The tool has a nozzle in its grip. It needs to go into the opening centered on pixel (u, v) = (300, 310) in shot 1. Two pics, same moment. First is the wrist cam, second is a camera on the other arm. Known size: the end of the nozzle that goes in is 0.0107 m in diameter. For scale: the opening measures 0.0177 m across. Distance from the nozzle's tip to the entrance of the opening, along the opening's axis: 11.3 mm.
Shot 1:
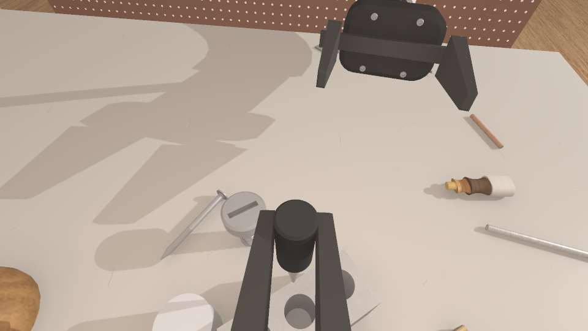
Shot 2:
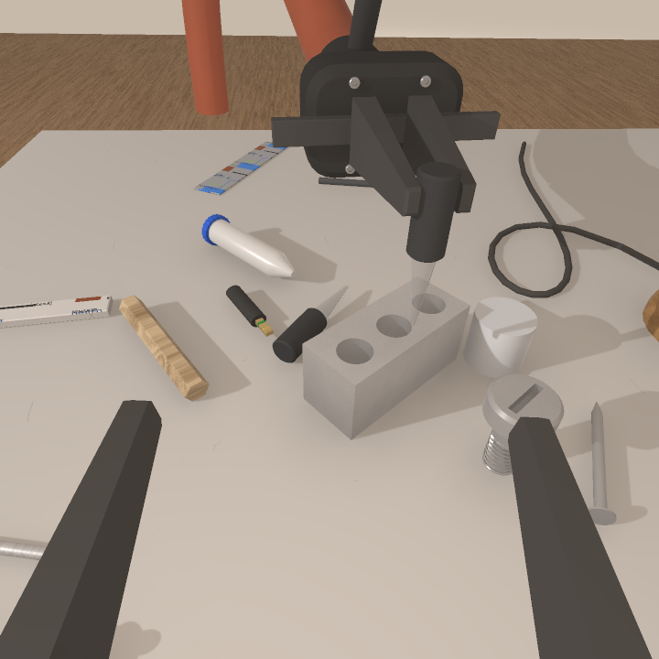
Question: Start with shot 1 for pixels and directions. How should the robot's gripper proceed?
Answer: Move the nozzle 3.8 mm right and 12.9 mm down in the image. Then guide it straight in.
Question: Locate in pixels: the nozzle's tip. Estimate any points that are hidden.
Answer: (293, 280)
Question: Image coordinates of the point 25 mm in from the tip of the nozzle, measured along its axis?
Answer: (294, 265)
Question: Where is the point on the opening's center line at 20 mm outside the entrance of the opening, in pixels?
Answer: (301, 302)
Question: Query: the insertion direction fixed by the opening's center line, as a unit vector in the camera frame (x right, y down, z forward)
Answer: [-0.01, 0.62, 0.79]
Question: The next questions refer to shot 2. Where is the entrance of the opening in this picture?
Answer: (394, 325)
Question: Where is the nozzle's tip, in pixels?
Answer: (412, 324)
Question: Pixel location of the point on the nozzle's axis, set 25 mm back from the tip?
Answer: (420, 279)
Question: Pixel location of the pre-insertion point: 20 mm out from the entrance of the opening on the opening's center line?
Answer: (398, 293)
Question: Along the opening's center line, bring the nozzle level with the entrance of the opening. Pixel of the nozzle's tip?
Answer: (409, 342)
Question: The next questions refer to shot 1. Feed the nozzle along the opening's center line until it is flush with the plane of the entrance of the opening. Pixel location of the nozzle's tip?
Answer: (293, 286)
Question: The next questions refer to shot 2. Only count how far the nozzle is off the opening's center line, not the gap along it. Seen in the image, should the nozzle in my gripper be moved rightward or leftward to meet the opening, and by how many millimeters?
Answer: Leftward, 8.7 mm
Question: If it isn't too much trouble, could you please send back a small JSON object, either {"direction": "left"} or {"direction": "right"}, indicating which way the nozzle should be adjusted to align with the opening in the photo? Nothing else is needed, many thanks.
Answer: {"direction": "left"}
